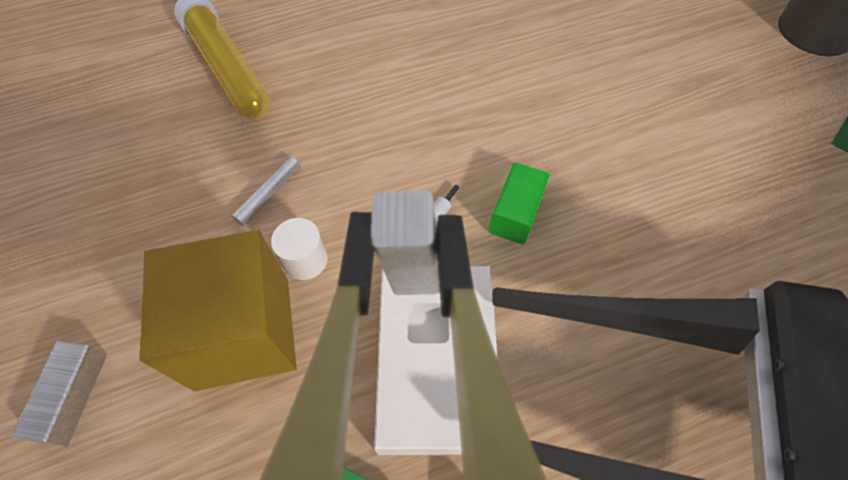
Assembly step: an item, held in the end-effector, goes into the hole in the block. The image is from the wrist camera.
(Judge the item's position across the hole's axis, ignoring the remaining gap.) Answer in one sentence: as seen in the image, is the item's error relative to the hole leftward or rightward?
Its error is leftward.
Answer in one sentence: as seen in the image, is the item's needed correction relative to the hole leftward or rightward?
Its needed correction is rightward.
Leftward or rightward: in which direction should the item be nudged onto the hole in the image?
Rightward
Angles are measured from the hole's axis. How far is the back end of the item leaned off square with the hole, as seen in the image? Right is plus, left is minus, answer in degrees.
-4°
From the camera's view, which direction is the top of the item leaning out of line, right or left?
Left
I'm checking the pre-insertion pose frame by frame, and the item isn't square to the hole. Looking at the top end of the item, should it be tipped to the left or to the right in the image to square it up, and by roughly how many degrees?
To the right, about 4°
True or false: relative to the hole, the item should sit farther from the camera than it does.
True
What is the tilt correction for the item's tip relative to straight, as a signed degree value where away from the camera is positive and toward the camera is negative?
-4°
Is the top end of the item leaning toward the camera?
Yes
